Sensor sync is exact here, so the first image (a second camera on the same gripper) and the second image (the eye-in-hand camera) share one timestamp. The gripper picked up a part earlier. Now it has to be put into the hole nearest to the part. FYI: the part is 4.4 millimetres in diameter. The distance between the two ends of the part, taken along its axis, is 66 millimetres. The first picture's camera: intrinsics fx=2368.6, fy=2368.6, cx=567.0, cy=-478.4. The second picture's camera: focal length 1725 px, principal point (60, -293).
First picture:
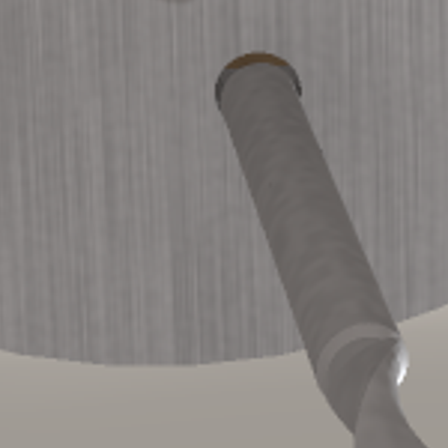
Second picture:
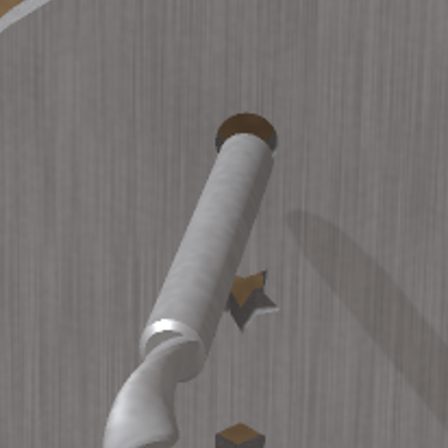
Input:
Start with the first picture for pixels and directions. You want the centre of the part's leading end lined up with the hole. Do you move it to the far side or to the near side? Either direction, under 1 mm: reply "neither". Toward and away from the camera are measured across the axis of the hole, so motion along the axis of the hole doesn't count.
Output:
neither
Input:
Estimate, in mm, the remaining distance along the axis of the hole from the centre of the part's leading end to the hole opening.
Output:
1.5 mm
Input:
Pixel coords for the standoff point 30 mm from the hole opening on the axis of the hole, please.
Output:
(237, 377)
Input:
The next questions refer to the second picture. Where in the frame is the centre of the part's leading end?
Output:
(247, 156)
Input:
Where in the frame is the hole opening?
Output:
(246, 142)
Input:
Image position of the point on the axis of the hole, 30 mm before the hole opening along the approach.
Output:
(262, 350)
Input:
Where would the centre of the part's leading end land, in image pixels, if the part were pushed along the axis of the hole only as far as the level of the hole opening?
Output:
(246, 148)
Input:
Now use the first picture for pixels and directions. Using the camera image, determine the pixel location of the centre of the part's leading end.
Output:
(256, 94)
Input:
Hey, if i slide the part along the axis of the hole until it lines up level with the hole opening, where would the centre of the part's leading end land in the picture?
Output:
(257, 83)
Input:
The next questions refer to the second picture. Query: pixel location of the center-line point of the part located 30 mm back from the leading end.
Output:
(169, 358)
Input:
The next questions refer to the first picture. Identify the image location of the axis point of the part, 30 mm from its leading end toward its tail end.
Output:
(365, 376)
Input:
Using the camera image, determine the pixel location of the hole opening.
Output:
(258, 92)
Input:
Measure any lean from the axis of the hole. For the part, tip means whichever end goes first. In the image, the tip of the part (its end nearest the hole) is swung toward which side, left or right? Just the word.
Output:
left
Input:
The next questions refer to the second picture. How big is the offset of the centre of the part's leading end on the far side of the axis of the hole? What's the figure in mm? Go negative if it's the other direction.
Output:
0.6
